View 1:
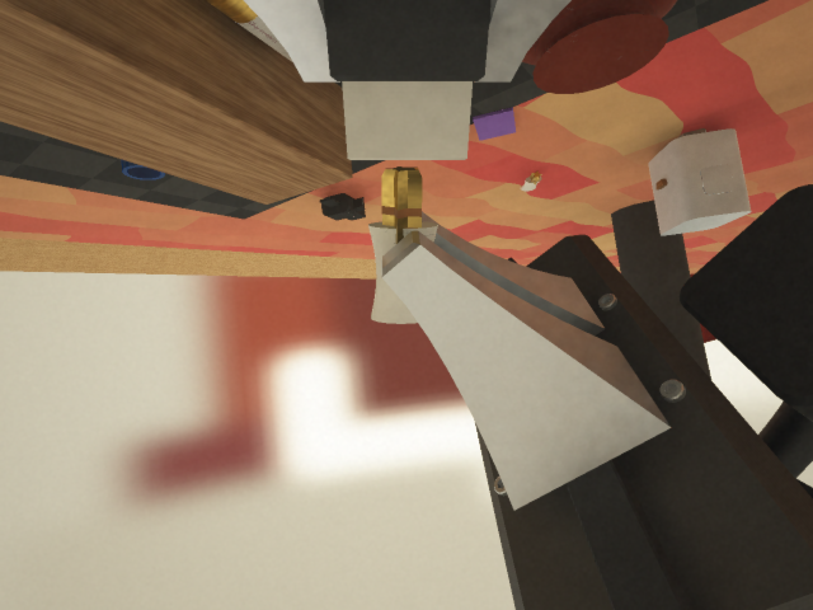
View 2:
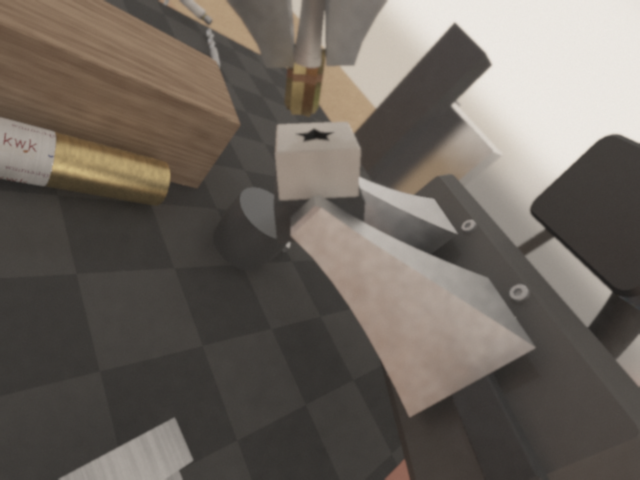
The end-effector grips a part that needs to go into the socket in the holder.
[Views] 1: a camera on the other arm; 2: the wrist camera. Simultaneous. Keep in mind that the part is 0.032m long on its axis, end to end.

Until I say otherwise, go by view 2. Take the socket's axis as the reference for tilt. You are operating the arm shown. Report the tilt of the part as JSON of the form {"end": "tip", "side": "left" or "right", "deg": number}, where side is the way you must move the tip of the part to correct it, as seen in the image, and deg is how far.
{"end": "tip", "side": "right", "deg": 9}
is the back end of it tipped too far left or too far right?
right
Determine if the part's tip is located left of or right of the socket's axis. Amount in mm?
left, 3.3 mm
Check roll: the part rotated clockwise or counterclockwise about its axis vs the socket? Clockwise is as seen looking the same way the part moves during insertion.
clockwise
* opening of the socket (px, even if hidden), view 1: (407, 144)
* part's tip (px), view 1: (403, 168)
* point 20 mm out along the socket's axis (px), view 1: (407, 244)
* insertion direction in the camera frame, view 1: [0.00, -0.83, -0.56]
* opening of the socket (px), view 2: (315, 135)
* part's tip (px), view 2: (300, 112)
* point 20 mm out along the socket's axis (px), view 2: (312, 42)
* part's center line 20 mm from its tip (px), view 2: (312, 13)
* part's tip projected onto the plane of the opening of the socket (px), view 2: (301, 134)
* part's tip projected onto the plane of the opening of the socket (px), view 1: (403, 140)
